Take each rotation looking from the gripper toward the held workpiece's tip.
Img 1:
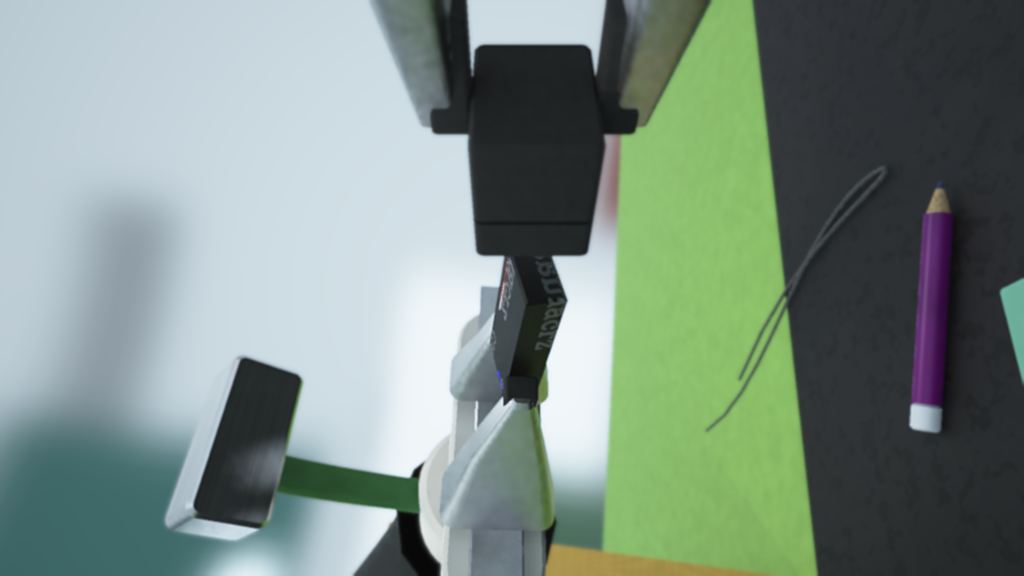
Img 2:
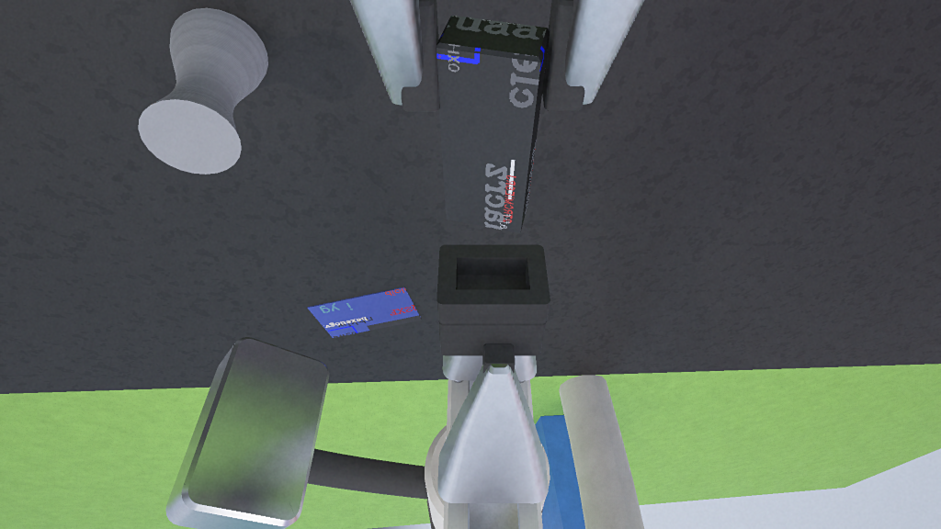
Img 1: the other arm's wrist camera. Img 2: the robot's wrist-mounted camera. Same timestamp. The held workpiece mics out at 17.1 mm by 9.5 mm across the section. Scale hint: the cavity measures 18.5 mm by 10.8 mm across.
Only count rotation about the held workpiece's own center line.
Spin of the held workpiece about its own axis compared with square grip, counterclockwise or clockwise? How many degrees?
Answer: Clockwise, 14 deg
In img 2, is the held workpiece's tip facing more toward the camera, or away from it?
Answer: Away
